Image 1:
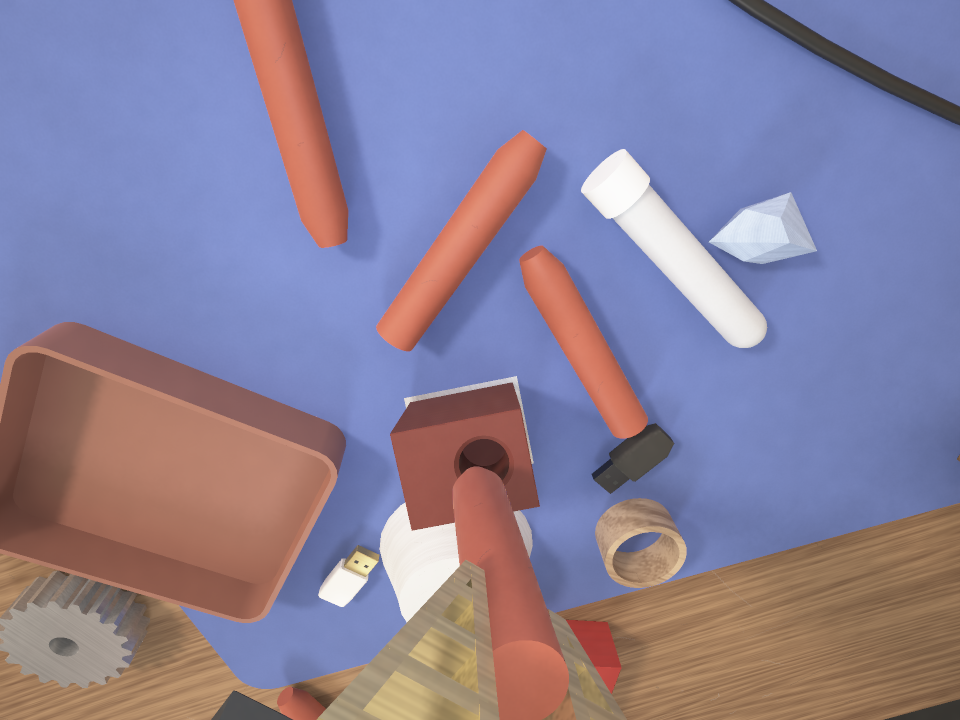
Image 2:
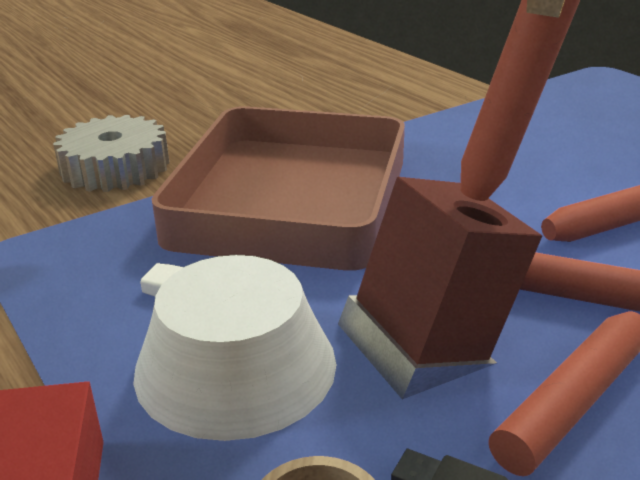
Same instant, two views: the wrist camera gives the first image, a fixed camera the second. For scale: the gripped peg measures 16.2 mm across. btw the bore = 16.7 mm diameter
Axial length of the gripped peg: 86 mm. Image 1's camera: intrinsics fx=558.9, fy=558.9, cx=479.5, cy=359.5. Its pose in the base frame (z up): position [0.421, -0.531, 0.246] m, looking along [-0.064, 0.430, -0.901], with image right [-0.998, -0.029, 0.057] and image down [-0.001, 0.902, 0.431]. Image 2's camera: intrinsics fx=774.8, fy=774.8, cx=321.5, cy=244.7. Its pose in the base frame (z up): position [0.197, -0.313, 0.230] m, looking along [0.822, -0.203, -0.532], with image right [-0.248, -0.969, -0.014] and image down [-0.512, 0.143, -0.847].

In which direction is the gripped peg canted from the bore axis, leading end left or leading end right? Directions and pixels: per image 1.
Left

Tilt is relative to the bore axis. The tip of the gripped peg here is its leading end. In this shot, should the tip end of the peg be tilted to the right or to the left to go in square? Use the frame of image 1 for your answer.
It should be tilted to the right.

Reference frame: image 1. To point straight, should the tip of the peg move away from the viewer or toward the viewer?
away

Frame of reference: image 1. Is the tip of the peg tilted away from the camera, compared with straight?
No

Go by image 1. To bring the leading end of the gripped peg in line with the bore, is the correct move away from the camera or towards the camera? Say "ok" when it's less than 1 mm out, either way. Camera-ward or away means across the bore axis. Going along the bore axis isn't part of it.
Towards

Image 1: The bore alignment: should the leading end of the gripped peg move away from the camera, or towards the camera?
Towards
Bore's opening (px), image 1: [484, 464]
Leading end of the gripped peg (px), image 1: [475, 481]
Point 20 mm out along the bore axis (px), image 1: [484, 486]
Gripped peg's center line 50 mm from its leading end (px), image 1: [495, 566]
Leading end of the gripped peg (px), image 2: [474, 193]
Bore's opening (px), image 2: [480, 212]
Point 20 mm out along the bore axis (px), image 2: [501, 159]
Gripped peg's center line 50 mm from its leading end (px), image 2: [529, 54]
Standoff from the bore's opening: 5.6 mm
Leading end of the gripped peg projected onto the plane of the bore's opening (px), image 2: [468, 208]
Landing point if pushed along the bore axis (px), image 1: [476, 475]
